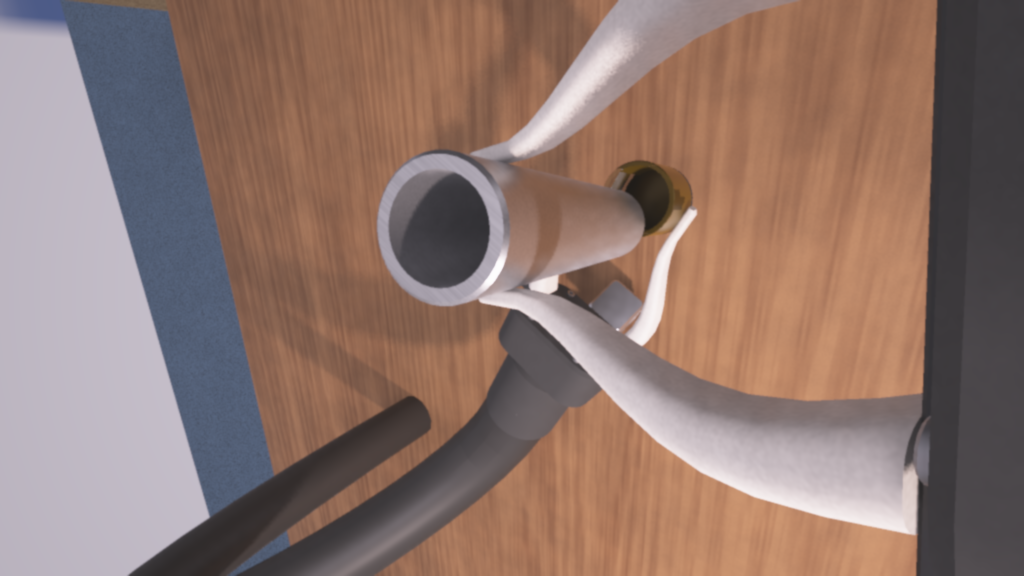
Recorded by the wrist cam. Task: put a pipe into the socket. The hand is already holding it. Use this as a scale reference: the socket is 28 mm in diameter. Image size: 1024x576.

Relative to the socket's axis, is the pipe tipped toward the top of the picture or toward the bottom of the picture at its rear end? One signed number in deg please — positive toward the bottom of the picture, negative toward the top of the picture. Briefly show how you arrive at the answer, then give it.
Tip at [609, 223]
50 mm back along its center line: [572, 225]
If it were straight, that would be at [550, 227]
The difference has a component of 2.5 px toward the top of the picture
At about 3.13 px/mm, that's 2.5 / 3.13 = 0.8 mm
Its rear end leans asin(0.8 / 50) = 1° that way, so its tip points toward the bottom of the picture
Answer: -1
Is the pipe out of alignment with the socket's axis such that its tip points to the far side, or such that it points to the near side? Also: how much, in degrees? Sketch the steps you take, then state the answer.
If it were straight, the pipe would be seen about 22° from end-on
It's seen about 13° from end-on
Its rear end leans 22 - 13 = 9° to the near side, so its tip points to the far side
Answer: far side, 9 deg
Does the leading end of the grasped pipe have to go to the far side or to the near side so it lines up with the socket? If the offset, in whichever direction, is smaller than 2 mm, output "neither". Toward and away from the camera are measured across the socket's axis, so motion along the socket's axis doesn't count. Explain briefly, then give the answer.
Tip at [609, 223], socket at [636, 199]
Gap along the axis ≈ 13.7 mm
Pushed straight in, it lands at [622, 223]
Its miss has a component of 13.4 px to the far side
Scale that way ≈ 2.27 px/mm
Offset = 13.4 / 2.27 = 5.9 mm
Answer: near side
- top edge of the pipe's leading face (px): [610, 189]
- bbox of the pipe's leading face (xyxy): [577, 189, 644, 257]
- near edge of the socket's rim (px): [669, 198]
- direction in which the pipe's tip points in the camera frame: [0.41, -0.12, 0.90]
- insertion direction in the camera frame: [0.54, -0.13, 0.83]
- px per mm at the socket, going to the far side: 2.3
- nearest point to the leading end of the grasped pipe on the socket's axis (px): [624, 198]
